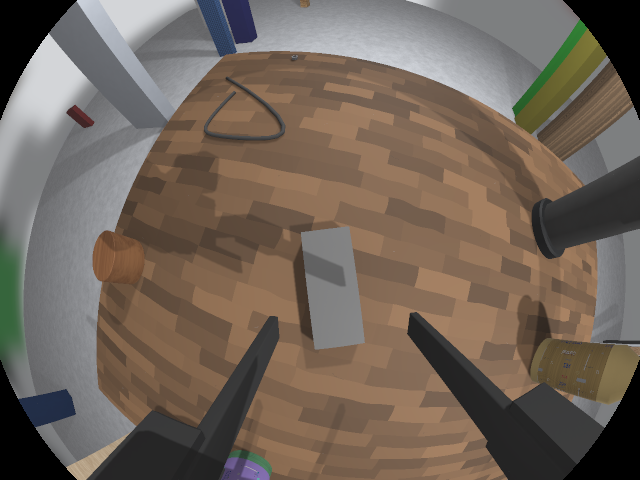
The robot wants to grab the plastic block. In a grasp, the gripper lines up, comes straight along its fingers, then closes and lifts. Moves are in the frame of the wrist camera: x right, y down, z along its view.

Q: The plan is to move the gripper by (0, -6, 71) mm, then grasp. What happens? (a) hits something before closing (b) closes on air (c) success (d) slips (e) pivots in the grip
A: c
